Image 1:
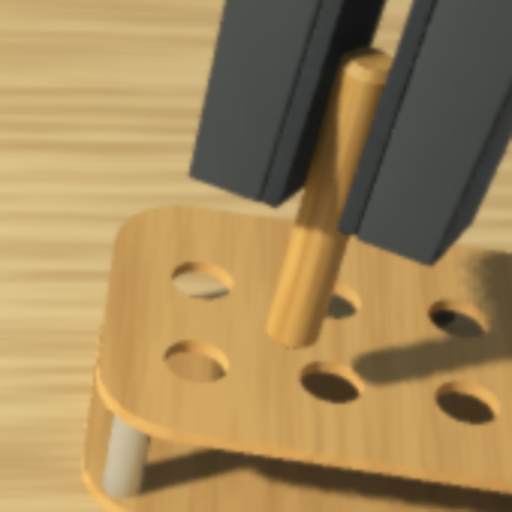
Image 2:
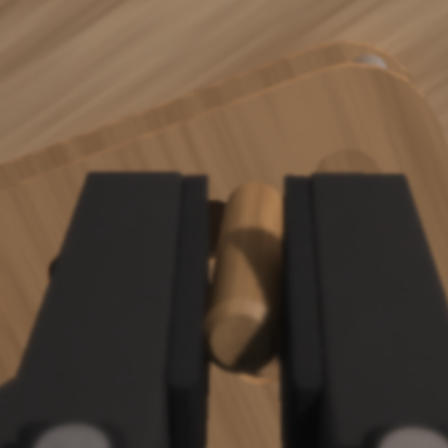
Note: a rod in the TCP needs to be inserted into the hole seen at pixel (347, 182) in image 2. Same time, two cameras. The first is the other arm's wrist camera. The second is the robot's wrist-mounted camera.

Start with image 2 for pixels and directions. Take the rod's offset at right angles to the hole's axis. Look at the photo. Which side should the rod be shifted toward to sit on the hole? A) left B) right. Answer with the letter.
B
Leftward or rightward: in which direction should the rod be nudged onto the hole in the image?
Rightward
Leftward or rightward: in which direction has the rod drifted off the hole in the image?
Leftward
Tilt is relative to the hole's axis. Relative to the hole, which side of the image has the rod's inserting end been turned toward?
Right
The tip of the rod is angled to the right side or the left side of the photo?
It is angled to the right side.
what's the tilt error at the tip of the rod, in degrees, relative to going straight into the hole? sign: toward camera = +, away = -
-2°
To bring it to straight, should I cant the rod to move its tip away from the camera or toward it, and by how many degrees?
Tip toward the camera, 2°
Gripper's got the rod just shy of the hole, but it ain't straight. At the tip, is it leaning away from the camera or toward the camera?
Away
